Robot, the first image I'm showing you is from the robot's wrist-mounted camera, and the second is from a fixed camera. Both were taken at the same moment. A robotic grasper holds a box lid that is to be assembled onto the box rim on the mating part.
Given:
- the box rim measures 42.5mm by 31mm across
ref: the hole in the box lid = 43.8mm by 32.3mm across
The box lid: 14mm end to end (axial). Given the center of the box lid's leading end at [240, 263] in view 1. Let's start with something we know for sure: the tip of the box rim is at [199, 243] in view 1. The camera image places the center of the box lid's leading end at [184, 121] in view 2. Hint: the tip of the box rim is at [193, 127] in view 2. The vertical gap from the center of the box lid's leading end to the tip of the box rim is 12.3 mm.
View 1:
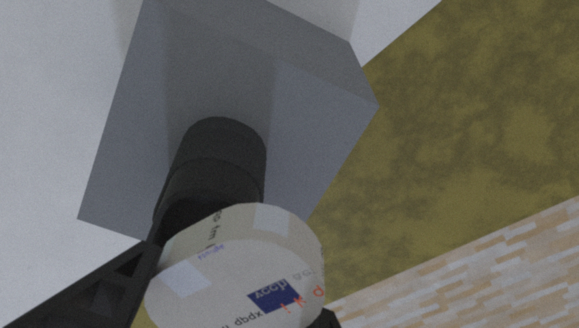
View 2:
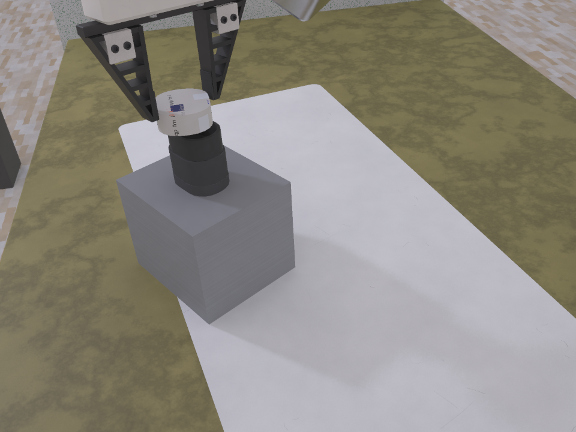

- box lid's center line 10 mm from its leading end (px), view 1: [235, 290]
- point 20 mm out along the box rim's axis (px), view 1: [187, 292]
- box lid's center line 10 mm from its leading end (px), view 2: [182, 107]
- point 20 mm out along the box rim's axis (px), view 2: [188, 101]
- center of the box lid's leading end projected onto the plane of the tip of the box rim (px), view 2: [187, 137]
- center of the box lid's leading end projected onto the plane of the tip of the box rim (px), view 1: [243, 234]
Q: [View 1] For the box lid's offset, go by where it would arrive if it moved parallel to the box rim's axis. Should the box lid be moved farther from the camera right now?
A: Yes
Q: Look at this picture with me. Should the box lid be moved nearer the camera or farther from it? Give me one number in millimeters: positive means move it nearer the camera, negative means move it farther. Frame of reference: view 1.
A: -6.2 mm
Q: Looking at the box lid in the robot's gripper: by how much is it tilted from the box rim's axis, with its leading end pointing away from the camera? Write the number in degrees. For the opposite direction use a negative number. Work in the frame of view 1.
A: -2
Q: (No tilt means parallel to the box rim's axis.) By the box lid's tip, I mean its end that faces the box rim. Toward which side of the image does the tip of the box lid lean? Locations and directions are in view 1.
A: Right
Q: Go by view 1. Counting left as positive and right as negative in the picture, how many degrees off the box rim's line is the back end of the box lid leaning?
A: 3°
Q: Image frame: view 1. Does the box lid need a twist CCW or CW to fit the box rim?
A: It needs a 30° twist CCW.
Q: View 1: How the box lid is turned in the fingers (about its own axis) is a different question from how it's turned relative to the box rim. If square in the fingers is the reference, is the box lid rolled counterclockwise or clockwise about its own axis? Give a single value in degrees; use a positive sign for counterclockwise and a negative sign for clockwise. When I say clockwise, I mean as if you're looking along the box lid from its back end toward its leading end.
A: -30
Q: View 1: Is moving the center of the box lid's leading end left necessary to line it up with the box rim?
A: yes
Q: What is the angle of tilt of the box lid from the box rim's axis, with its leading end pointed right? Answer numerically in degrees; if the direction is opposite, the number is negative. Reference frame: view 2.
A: -1
